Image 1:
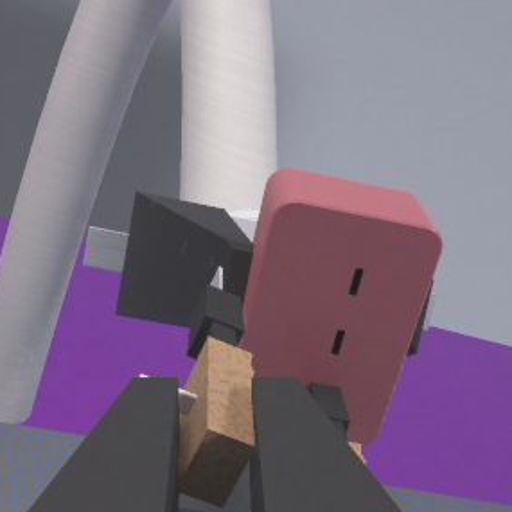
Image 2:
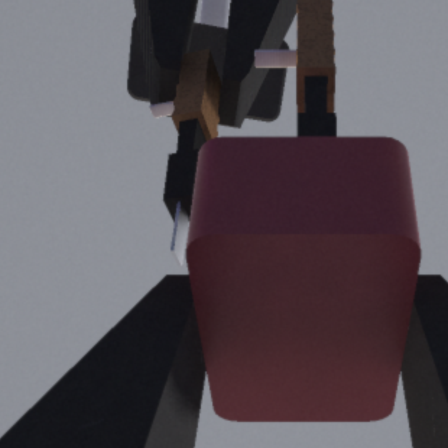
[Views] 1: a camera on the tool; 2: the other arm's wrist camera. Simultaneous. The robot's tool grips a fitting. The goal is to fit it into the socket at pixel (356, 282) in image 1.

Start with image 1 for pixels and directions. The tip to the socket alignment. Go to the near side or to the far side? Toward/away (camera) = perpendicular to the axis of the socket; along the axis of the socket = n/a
Far side

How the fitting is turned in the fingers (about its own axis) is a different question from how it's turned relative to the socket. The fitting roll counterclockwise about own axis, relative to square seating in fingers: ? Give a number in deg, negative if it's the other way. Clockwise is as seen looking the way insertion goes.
-24
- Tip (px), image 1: (215, 277)
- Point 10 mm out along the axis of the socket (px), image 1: (362, 301)
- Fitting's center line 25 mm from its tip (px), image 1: (215, 330)
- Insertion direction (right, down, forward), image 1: [0.00, -0.52, 0.85]
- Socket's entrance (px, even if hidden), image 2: (315, 289)
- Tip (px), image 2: (176, 258)
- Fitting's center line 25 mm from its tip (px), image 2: (187, 180)
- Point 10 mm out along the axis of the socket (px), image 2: (314, 254)
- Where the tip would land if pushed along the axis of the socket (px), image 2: (172, 281)
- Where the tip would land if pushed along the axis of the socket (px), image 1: (215, 266)
